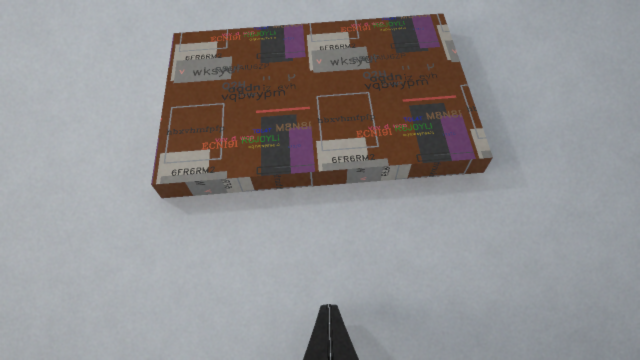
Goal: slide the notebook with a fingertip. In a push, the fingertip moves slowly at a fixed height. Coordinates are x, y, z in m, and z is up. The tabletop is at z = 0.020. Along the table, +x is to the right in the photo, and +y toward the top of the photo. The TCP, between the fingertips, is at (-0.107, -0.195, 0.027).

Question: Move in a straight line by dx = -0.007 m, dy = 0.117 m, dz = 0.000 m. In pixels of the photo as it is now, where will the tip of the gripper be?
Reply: (313, 82)

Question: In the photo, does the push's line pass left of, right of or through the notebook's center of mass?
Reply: Through it

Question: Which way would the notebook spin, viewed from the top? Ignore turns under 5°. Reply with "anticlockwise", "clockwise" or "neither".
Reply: neither

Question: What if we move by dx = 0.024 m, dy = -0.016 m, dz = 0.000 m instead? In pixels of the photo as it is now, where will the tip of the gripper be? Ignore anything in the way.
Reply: (395, 353)

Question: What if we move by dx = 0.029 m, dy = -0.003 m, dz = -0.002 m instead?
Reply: (405, 316)
